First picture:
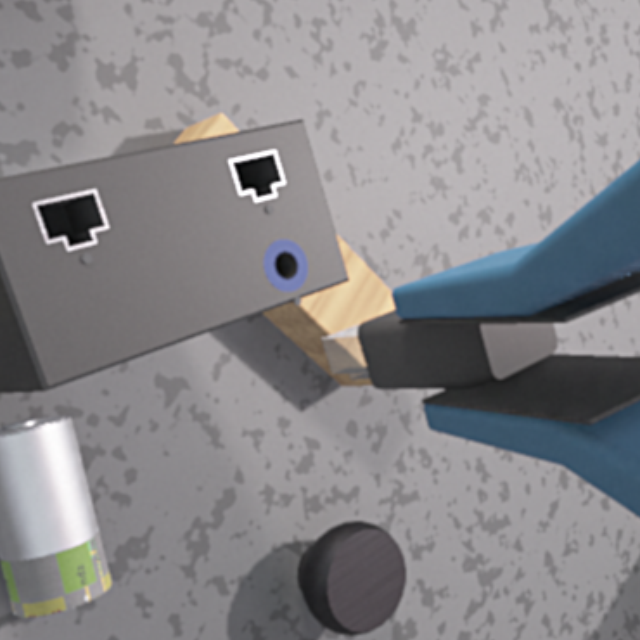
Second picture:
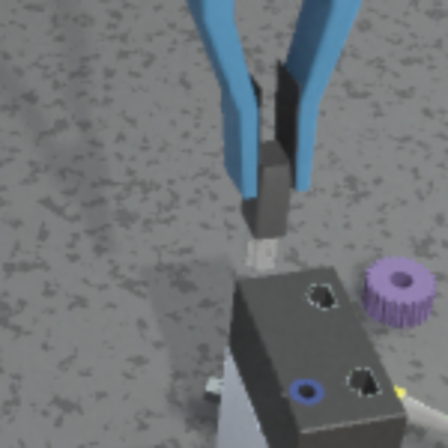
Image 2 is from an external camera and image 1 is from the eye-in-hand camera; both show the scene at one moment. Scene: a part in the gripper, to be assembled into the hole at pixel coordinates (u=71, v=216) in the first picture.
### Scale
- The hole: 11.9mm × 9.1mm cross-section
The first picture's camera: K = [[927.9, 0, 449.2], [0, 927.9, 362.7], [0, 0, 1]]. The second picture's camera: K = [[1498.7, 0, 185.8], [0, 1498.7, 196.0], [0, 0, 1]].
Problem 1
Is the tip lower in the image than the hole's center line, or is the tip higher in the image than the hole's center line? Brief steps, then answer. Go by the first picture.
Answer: Tip at (351, 346), hole at (71, 216)
Gap along the axis ≈ 44.3 mm
Pushed straight in, it lands at (222, 356)
Its miss has a component of 167.3 px down in the image
Scale that way ≈ 4.97 px/mm
Offset = 167.3 / 4.97 = 33.7 mm
Final answer: lower
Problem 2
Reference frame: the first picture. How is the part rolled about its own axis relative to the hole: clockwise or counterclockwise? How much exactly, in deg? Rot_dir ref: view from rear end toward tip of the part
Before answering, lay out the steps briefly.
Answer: Across its tip, its midline runs from (344, 323) to (358, 369)
Matched to the hole, that would run from (344, 323) to (358, 369)
So it's rolled about 0°
Final answer: 0°
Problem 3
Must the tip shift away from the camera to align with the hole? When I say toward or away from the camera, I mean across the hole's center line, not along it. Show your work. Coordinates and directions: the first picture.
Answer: The first picture: tip at (351, 346), hole at (71, 216)
The second picture: tip at (259, 259), hole at (324, 296)
Let g be the gap along the axis, d the offset away from the first picture's camera, and s the offset downward in the first picture
s ≈ 33.7 mm
In the first picture it looks 34.3 mm out along the axis: 0.42 g + 0.89 d - 0.19 s = 34.3
In the second picture it looks 8.8 mm out along the axis: 0.73 g - 0.64 d - 0.23 s = 8.8
Solving: g = 44.4 mm, d = 24.8 mm
Final answer: no
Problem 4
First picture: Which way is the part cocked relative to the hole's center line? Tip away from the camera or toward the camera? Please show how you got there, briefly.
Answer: Tip at (351, 346)
30 mm back along its center line: (460, 338)
If it were straight, that would be at (470, 336)
The difference has a component of 9.7 px toward the camera
At about 4.51 px/mm, that's 9.7 / 4.51 = 2.2 mm
Its rear end leans asin(2.2 / 30) = 4° that way, so its tip points away from the camera
Final answer: away
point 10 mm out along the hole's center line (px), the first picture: (94, 207)
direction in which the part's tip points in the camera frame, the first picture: [-0.65, 0.03, 0.76]
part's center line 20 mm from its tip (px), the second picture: (264, 212)
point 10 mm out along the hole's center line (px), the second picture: (327, 276)
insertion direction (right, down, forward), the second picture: [-0.06, 0.77, 0.64]
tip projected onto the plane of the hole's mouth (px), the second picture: (248, 351)
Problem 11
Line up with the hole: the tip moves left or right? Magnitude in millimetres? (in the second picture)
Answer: 24.3 mm right
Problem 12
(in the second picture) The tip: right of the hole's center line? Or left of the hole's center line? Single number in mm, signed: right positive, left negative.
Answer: -24.3
